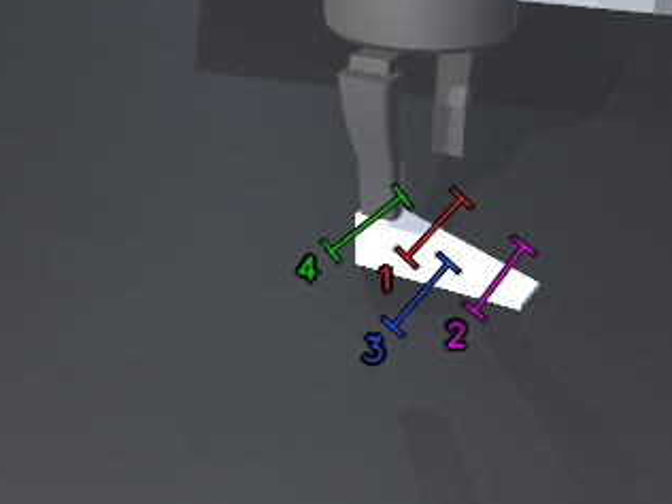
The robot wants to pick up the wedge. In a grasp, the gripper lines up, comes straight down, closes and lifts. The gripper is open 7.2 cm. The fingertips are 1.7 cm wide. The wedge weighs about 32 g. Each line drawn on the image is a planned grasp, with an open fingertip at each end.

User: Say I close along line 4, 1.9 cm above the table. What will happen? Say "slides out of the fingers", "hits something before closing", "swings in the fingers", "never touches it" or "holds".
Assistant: holds
